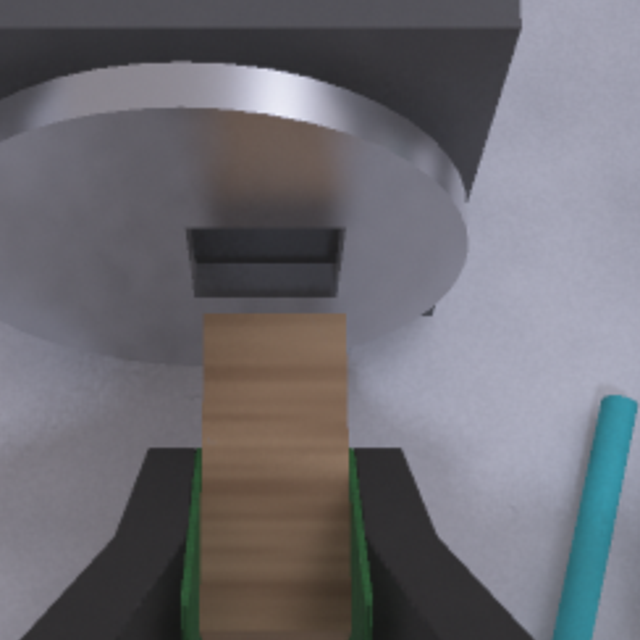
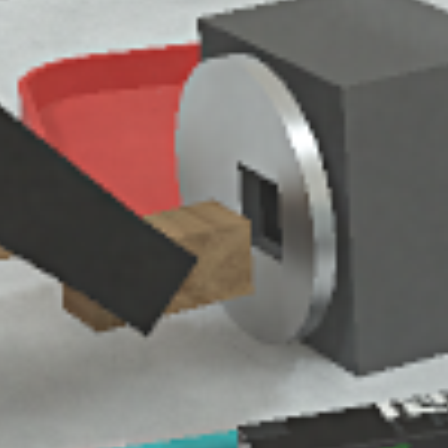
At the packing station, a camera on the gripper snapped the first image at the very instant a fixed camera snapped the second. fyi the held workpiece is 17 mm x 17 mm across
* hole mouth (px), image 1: (265, 264)
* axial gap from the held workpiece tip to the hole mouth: 7.7 mm
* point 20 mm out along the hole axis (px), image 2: (180, 232)
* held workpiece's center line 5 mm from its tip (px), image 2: (213, 250)
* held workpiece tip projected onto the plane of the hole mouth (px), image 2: (264, 238)
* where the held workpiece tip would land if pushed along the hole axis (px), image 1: (274, 285)
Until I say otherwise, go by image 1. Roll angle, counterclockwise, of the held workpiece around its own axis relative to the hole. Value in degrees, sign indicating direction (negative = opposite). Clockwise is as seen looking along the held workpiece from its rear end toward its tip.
0
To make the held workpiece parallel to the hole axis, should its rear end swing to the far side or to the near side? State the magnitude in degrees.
0°
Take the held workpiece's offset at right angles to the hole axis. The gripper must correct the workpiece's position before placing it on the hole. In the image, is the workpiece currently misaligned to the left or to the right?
To the right
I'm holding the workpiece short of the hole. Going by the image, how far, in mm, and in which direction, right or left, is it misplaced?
1.1 mm, right
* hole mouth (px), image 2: (260, 212)
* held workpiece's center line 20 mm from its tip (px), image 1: (274, 494)
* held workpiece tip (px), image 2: (233, 245)
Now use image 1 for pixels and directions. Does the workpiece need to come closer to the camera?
Yes.
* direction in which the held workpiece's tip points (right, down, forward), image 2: [0.89, -0.23, 0.40]
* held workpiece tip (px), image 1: (274, 341)
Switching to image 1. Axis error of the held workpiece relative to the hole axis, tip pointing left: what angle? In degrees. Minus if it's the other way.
0
